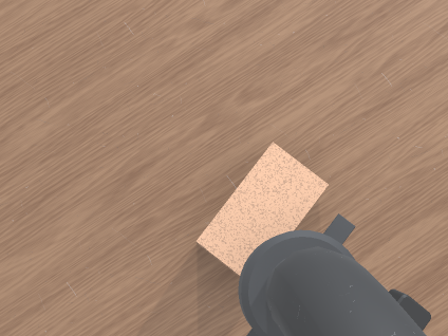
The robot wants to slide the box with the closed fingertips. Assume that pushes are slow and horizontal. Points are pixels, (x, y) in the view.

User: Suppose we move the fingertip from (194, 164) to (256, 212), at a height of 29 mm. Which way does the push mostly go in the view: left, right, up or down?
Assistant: right

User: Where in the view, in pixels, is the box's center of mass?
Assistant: (260, 215)

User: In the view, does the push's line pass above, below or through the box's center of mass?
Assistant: Through it

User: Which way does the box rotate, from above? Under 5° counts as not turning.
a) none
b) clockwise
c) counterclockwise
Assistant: a
